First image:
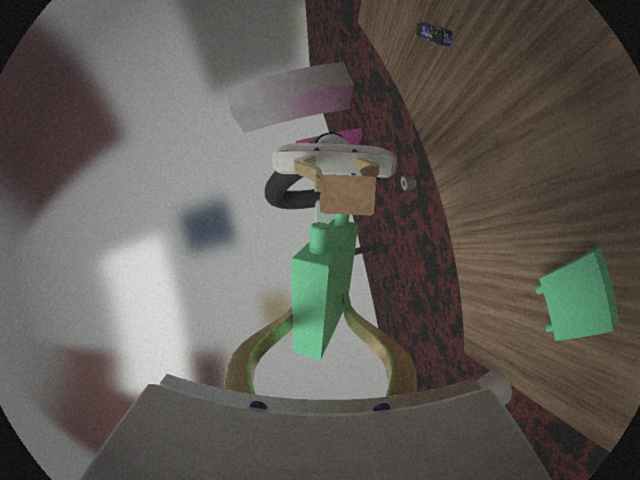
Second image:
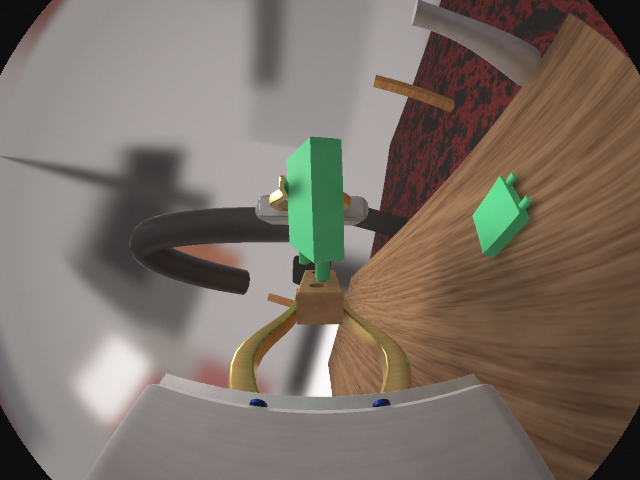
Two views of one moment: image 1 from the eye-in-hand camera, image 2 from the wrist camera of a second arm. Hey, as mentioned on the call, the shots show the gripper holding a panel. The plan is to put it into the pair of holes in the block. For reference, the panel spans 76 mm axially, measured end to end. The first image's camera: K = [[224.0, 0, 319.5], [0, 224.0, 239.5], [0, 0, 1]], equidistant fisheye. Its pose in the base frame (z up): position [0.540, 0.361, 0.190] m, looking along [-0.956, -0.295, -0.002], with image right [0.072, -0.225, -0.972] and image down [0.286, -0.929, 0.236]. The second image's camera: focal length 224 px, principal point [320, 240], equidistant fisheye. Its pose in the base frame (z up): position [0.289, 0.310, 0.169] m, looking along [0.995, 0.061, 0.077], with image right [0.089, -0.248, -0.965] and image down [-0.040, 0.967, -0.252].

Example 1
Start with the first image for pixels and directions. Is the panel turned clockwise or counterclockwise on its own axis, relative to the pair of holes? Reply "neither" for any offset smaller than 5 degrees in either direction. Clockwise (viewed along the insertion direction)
Counterclockwise

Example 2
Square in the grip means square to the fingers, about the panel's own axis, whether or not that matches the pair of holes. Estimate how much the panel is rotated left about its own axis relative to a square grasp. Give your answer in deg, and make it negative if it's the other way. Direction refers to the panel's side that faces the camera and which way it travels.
20

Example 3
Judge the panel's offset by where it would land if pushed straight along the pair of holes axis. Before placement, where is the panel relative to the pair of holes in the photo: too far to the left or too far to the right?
It's too far to the left.

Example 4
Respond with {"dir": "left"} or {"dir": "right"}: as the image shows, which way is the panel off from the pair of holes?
{"dir": "left"}

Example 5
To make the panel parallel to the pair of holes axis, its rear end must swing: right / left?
Right

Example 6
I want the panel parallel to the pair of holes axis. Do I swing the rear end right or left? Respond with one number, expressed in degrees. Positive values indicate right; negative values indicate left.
2

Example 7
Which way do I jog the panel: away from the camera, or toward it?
away

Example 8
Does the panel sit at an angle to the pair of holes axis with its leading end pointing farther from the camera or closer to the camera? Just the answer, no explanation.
Closer

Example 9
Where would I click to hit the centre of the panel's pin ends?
[333, 213]

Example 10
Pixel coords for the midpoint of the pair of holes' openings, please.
[338, 204]

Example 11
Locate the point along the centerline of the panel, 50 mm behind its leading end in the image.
[326, 294]

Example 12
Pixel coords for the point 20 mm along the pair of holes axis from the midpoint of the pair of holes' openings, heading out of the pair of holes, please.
[336, 240]

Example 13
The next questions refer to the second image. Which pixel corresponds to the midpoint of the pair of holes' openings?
[317, 278]

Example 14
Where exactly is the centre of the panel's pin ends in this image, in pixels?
[313, 270]

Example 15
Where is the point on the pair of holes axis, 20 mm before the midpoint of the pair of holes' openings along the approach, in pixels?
[317, 245]

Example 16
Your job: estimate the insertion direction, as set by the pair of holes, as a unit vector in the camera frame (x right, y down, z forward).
[0.00, 1.00, 0.04]

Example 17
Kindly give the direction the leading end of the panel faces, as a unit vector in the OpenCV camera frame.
[0.03, 0.99, 0.17]

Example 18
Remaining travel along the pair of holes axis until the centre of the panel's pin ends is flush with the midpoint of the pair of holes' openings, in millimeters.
3 mm

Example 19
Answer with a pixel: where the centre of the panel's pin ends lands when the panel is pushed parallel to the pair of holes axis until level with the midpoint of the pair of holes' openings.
[313, 275]

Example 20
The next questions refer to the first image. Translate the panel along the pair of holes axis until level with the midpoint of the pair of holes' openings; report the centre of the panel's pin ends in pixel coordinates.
[333, 207]

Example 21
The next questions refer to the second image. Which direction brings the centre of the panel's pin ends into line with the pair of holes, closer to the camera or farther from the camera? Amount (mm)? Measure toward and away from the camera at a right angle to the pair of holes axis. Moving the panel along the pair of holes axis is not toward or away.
Unclear from this view: somewhere between 12 mm closer and 0 mm. A closer look or another angle would help.
